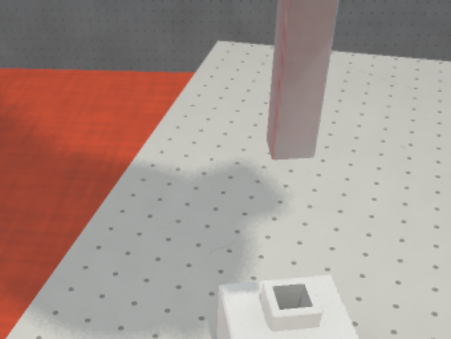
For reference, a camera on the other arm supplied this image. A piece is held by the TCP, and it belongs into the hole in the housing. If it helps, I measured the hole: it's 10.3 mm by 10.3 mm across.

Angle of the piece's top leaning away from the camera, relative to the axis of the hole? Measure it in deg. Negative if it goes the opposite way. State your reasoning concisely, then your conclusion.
Bottom at x=289, y=147
30 mm back along its center line: x=306, y=10
If it were straight, that would be at x=308, y=9
The difference has a component of 0.9 px nearer to the camera
At about 1.78 px/mm, that's 0.9 / 1.78 = 0.5 mm
Its top leans asin(0.5 / 30) = 1° that way, so its bottom points further from the camera
Answer: -1
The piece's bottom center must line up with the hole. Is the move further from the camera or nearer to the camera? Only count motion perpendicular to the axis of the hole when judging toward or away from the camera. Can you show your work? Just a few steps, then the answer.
Bottom at x=289, y=147, hole at x=292, y=296
Gap along the axis ≈ 51.6 mm
Pushed straight in, it lands at x=269, y=301
Its miss has a component of 8.1 px nearer to the camera
Scale that way ≈ 2.27 px/mm
Offset = 8.1 / 2.27 = 3.6 mm
Answer: Further
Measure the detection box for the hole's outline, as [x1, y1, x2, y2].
[271, 283, 313, 309]
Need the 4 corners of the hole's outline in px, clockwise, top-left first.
x=271, y=286, x=304, y=283, x=313, y=306, x=279, y=309
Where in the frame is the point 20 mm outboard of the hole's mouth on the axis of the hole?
x=301, y=245
